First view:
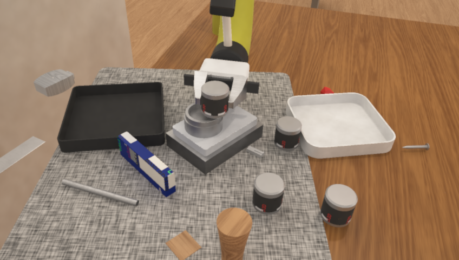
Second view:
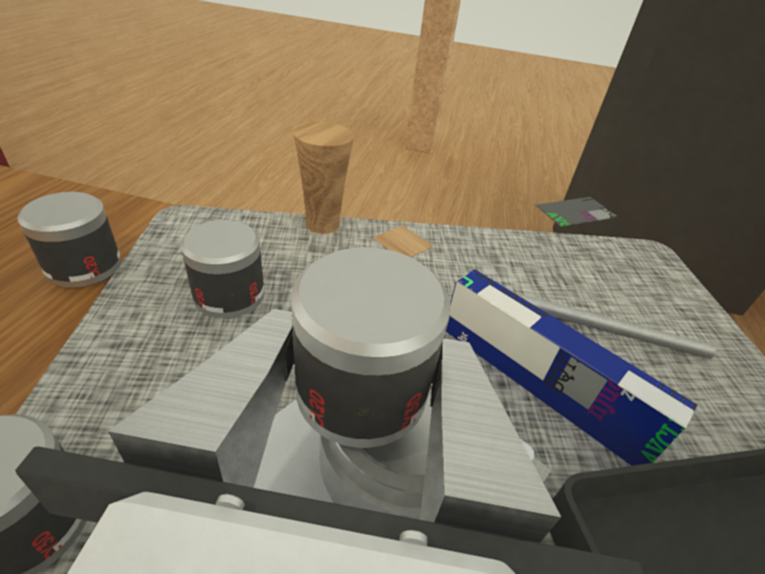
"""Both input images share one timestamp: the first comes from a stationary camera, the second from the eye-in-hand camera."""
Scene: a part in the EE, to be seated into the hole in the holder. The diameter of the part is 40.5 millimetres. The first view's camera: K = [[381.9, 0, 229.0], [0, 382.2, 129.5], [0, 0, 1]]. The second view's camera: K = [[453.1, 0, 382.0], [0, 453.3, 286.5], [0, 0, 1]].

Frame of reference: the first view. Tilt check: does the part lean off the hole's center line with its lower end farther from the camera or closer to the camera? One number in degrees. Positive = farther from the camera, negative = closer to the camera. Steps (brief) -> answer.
If it were straight, the part would be seen about 55° from end-on
It's seen about 55° from end-on
Its top leans 55 - 55 = 0°
=> 0
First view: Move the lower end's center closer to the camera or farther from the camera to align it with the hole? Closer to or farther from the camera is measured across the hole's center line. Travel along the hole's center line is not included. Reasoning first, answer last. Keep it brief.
The first view: lower end at [214, 111], hole at [203, 111]
The second view: lower end at [361, 391], hole at [415, 406]
Let g be the gap along the axis, d the offset away from the first view's camera, and s the offset to the right in the first view
s ≈ 16.9 mm
In the first view it looks -0.3 mm out along the axis: 0.81 g + 0.58 d - 0.01 s = -0.3
In the second view it looks 0.0 mm out along the axis: 0.59 g - 0.77 d - 0.25 s = 0.0
Solving: g = 2.4 mm, d = -3.6 mm
=> Farther
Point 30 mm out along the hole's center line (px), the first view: [203, 94]
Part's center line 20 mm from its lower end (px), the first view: [214, 100]
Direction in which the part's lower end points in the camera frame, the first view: [-0.04, 0.79, 0.61]
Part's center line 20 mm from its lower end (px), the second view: [366, 349]
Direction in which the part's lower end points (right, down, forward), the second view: [-0.09, 0.75, 0.65]
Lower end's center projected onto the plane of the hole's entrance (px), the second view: [361, 396]
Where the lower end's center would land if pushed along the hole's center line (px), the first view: [214, 112]
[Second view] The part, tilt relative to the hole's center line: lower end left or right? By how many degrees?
0°
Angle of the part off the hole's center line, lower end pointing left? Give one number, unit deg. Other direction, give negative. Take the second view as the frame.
0
